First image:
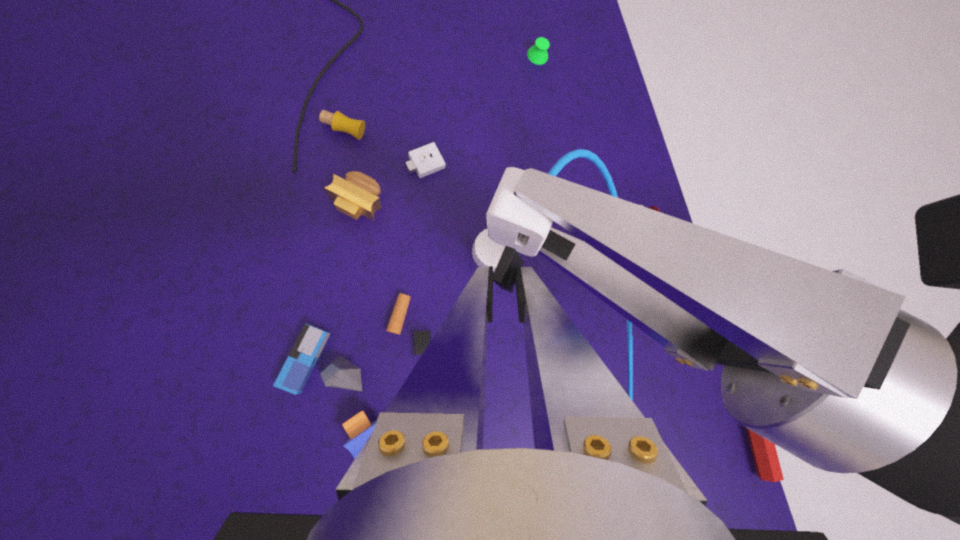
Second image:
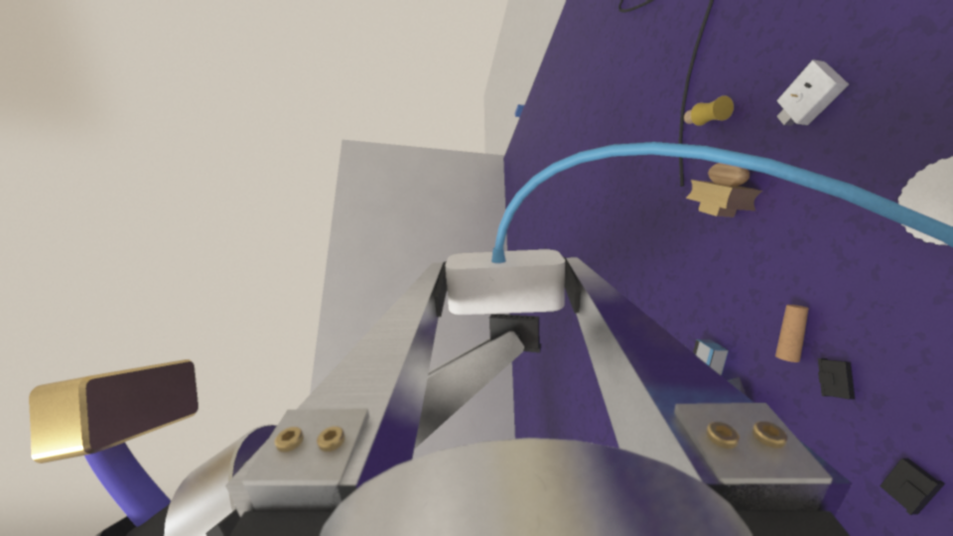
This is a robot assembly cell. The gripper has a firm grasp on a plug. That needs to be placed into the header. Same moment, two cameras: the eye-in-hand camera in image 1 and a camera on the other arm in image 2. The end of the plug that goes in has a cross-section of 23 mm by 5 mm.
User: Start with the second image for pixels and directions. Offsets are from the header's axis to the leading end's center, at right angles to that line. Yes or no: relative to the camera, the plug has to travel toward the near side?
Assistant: Yes
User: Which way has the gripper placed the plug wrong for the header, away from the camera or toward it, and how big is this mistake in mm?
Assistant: Away from the camera, 0.7 mm.
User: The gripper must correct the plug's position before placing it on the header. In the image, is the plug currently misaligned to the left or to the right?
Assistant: To the right
